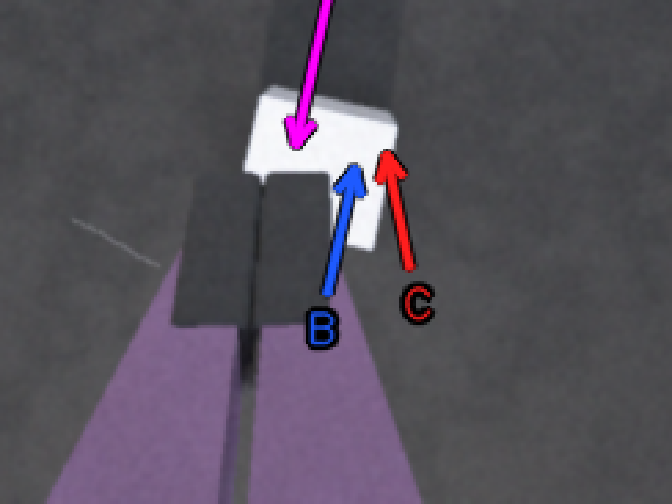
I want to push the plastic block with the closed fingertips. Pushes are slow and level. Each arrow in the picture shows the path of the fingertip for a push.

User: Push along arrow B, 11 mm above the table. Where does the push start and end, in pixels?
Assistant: From (327, 292) to (354, 169)

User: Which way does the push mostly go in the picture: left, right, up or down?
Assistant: up

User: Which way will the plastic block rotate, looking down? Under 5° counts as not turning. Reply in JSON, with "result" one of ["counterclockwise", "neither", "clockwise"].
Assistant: {"result": "counterclockwise"}
